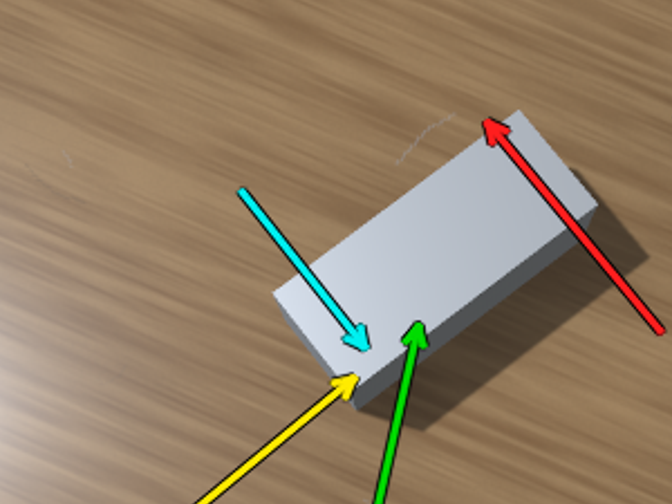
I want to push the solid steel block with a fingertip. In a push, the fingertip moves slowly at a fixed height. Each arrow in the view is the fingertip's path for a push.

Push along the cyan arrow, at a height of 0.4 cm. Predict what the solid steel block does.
It slides, and turns counterclockwise by about 45° (seen from above).
